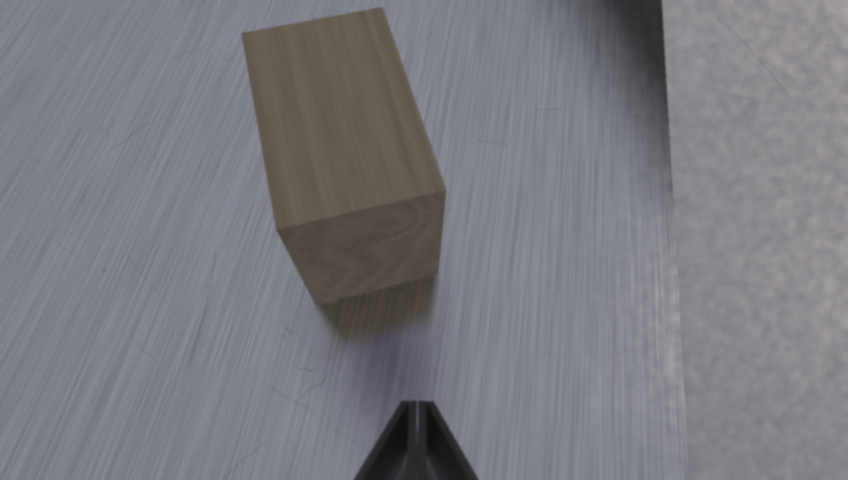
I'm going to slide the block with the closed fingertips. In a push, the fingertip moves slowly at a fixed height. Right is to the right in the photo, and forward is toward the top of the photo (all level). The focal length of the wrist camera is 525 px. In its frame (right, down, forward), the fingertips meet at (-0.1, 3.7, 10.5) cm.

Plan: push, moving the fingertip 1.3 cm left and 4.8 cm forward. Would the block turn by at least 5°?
No.

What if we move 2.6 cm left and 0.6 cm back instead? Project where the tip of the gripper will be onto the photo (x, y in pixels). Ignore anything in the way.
(284, 458)
